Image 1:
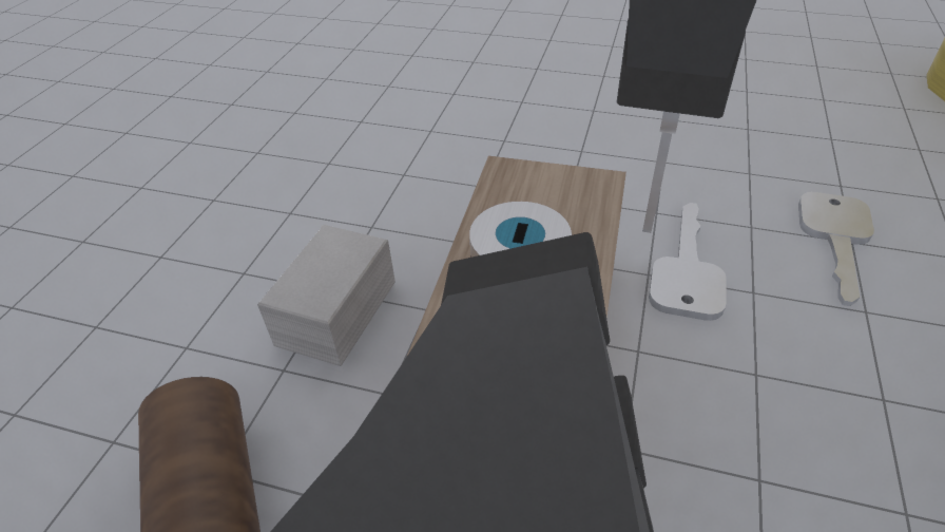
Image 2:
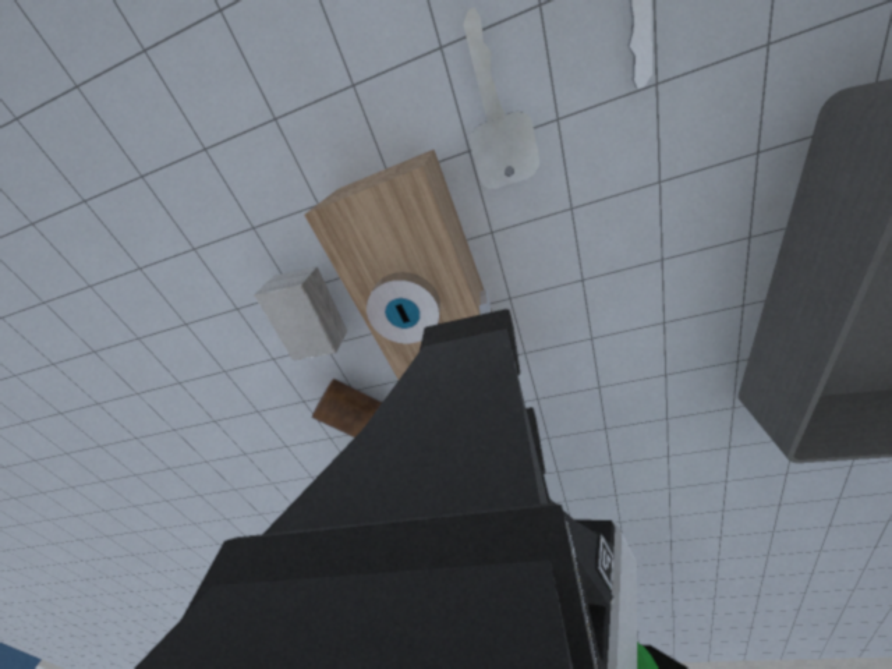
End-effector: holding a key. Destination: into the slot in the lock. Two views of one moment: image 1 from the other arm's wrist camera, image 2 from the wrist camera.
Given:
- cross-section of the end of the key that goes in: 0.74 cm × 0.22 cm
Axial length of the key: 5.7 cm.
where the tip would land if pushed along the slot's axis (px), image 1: (643, 246)
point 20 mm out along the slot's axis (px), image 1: (521, 171)
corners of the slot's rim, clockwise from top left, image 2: (394, 305), (401, 303), (410, 321), (403, 323)
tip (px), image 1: (647, 229)
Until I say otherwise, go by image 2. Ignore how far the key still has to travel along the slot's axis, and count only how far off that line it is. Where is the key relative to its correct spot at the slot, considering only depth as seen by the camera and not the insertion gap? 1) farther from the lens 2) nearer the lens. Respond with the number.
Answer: 2
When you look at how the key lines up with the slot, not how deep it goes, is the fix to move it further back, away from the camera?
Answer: Yes
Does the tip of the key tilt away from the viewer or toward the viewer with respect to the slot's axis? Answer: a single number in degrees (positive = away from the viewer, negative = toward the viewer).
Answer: 0
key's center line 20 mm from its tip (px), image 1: (660, 163)
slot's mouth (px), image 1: (520, 233)
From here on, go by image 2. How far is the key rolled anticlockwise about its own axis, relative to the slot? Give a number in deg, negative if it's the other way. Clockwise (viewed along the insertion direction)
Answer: -4
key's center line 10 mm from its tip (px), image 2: (484, 308)
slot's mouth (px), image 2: (402, 313)
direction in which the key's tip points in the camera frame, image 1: [0.03, 0.72, 0.69]
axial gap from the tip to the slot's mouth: 6 mm
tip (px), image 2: (484, 293)
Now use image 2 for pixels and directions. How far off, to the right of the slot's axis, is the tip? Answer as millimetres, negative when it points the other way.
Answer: 27
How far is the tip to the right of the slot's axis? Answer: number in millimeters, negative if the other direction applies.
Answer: 27
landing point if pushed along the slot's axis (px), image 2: (484, 285)
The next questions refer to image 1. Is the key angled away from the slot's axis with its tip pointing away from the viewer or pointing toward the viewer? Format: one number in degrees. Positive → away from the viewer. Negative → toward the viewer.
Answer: 0
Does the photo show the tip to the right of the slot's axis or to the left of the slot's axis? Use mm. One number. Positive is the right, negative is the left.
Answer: 32
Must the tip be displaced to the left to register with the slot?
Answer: yes
